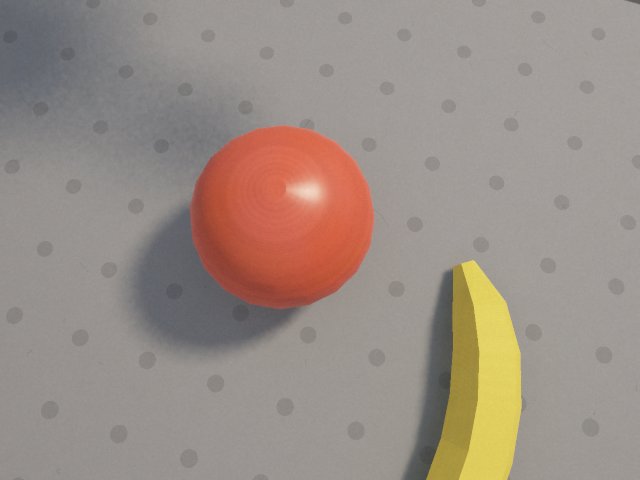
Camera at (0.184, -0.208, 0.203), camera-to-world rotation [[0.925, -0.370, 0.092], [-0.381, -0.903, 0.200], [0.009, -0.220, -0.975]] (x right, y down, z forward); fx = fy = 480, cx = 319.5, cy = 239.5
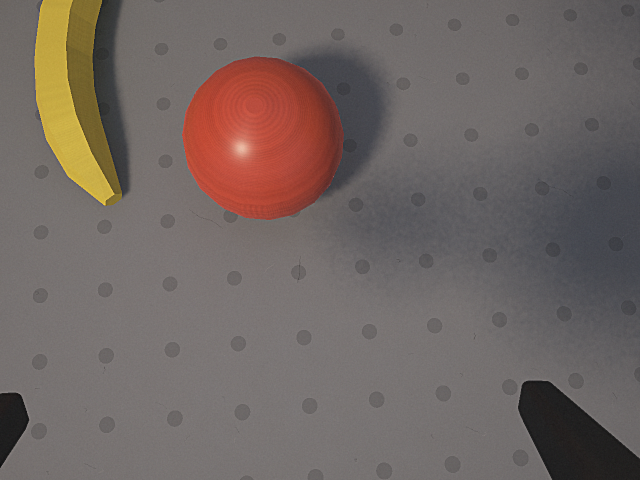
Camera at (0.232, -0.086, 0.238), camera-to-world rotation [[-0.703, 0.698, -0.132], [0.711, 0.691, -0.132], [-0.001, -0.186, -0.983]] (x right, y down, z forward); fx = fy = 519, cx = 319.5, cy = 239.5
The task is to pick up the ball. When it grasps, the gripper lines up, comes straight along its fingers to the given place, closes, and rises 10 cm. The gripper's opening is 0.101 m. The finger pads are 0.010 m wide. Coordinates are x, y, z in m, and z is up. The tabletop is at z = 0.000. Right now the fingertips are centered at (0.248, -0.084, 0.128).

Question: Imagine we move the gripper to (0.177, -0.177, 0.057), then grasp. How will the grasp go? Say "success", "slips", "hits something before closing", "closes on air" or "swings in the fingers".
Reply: slips

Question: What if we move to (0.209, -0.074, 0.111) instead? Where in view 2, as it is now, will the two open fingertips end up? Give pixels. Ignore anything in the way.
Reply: (214, 309) and (627, 300)

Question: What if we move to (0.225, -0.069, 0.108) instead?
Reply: (184, 372) and (597, 363)
